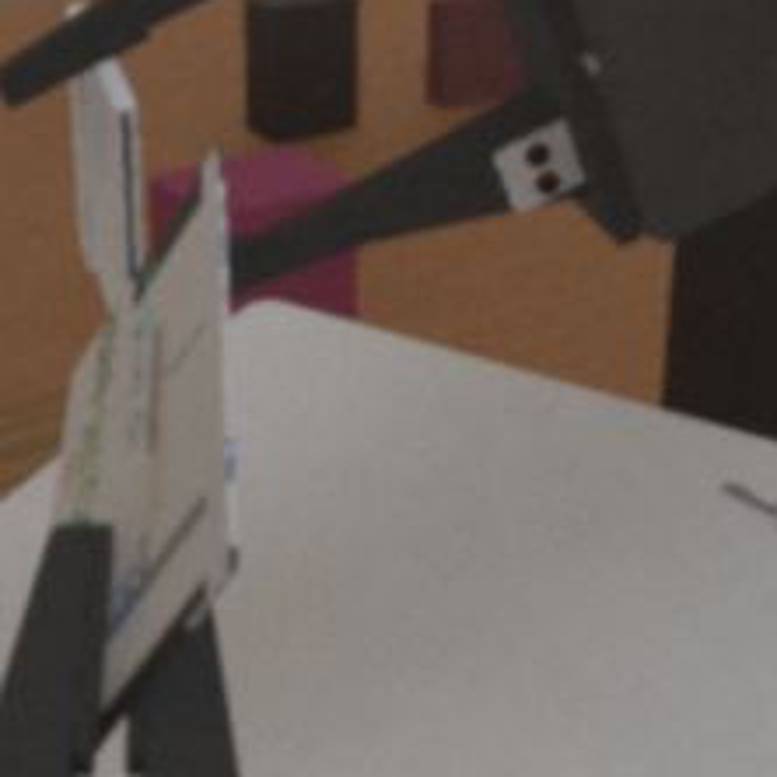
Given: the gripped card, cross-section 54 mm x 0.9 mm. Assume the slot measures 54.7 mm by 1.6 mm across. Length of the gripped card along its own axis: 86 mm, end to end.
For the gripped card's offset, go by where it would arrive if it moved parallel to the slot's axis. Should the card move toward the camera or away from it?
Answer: away
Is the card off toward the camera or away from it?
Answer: toward
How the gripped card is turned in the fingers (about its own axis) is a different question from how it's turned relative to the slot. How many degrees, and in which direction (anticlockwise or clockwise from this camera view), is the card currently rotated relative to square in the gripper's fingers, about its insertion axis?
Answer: 29.8°, clockwise
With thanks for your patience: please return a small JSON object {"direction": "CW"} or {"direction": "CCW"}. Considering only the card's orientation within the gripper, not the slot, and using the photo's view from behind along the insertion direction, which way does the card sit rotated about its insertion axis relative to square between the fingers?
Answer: {"direction": "CW"}
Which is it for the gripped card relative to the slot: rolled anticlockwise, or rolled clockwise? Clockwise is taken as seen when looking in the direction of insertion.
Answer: Clockwise
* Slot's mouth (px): (131, 243)
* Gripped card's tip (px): (144, 264)
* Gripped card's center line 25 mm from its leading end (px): (137, 358)
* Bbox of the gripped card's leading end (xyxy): [76, 150, 218, 369]
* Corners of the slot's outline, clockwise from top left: (121, 116), (129, 115), (140, 358), (132, 359)
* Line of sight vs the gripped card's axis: 34.7°
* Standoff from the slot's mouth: 13.5 mm
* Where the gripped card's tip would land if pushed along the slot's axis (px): (129, 223)
